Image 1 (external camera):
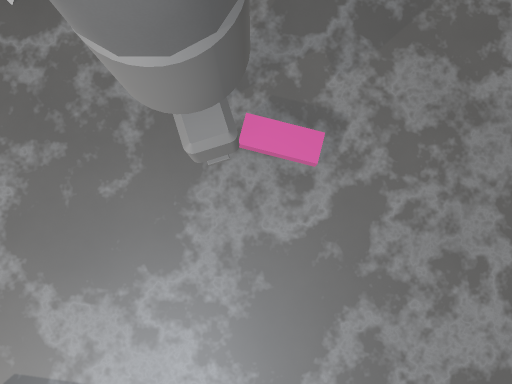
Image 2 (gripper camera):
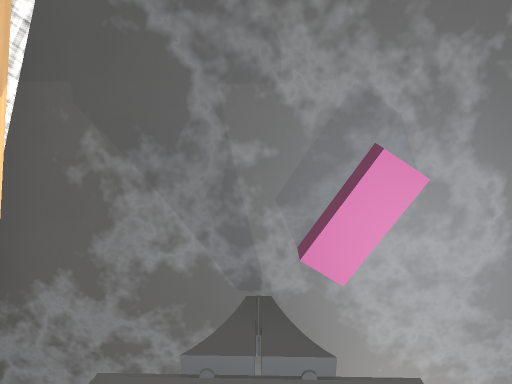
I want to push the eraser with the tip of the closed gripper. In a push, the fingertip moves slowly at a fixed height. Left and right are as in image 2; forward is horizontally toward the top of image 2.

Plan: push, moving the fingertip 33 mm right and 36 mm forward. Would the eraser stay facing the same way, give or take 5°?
Yes.

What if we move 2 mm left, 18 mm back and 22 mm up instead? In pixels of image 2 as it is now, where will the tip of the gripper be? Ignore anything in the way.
(253, 369)
